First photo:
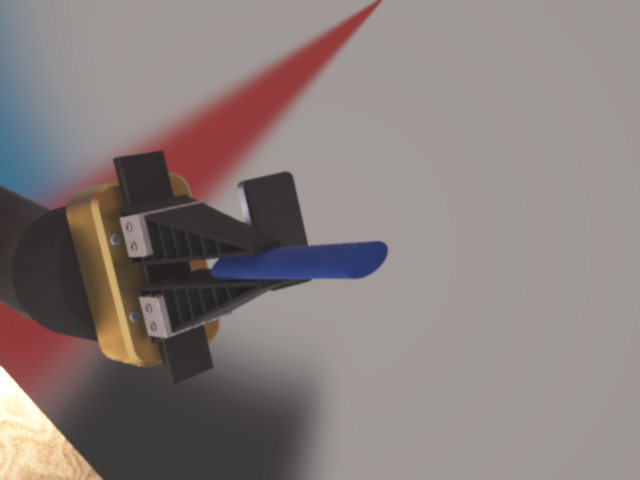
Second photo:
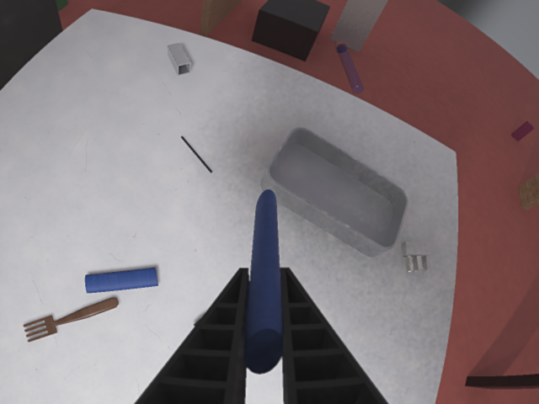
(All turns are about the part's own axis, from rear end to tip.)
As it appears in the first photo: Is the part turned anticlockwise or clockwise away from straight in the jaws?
Anticlockwise
